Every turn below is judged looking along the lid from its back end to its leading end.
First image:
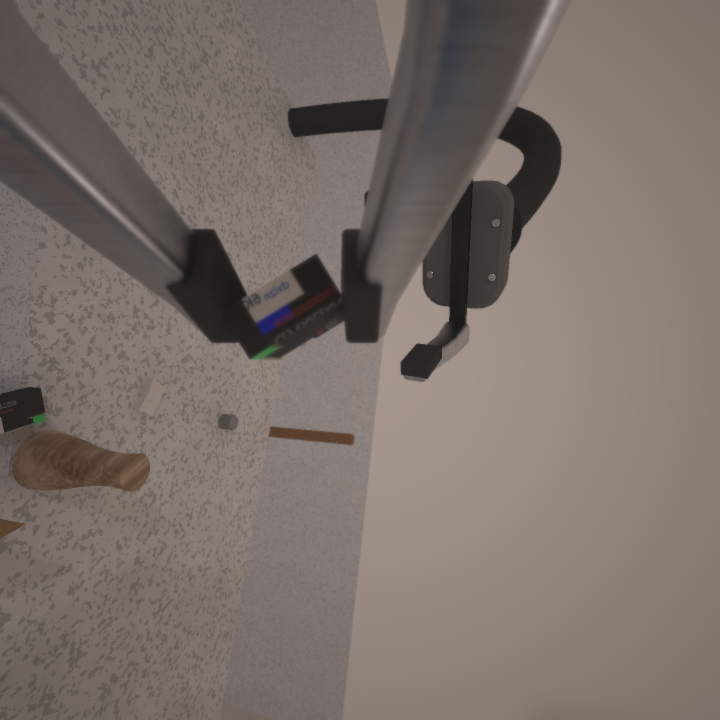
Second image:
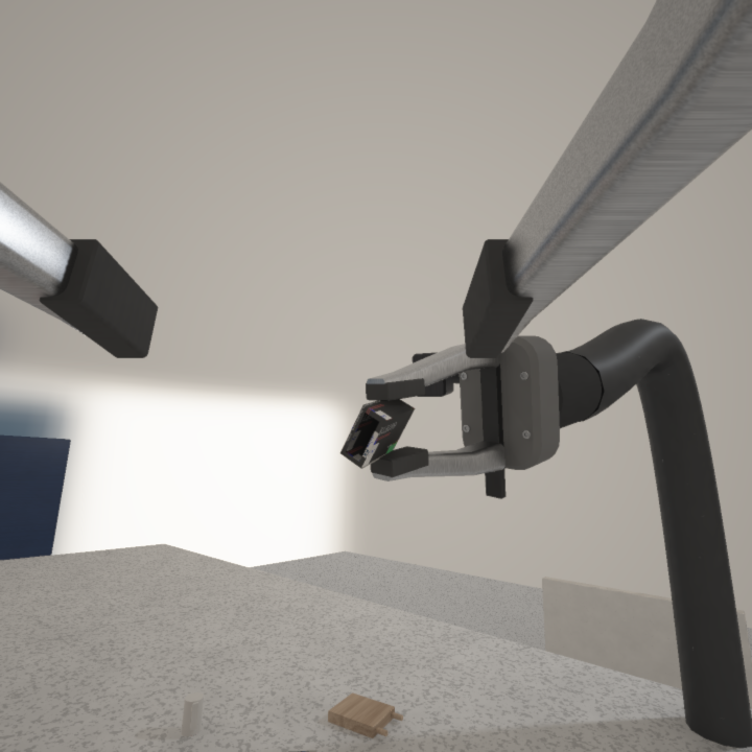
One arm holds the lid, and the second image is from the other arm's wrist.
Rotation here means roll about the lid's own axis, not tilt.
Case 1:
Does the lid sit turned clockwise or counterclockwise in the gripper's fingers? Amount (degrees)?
counterclockwise, 32°
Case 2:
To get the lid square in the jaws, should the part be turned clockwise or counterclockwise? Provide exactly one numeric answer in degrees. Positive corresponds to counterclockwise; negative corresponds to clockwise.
-32
